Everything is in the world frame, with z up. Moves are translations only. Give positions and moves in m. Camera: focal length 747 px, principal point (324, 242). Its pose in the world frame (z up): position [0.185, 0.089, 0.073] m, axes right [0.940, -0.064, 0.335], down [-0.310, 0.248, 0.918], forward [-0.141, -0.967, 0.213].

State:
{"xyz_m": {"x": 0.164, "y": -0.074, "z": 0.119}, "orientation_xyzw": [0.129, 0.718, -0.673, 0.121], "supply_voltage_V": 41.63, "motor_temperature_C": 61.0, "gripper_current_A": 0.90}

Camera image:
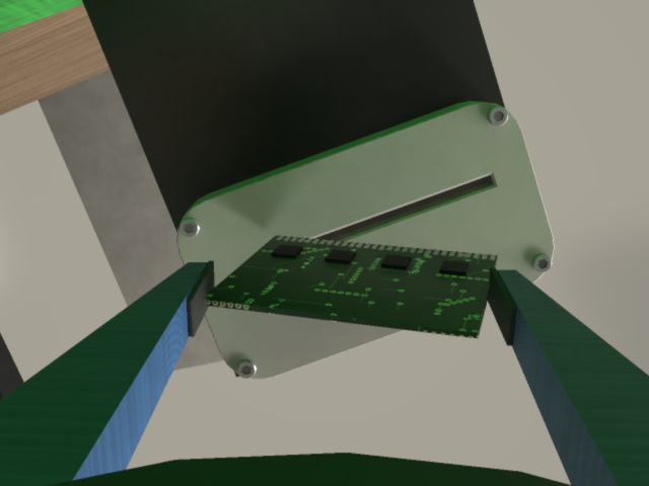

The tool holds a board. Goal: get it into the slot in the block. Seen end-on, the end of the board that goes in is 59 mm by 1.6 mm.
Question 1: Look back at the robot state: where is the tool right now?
{"x": 0.164, "y": -0.074, "z": 0.119}
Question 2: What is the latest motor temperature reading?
61.0 C
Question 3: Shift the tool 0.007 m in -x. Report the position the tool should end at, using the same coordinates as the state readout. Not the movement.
{"x": 0.157, "y": -0.074, "z": 0.119}
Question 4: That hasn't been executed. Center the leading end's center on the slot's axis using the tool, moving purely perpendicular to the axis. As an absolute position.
{"x": 0.169, "y": -0.075, "z": 0.115}
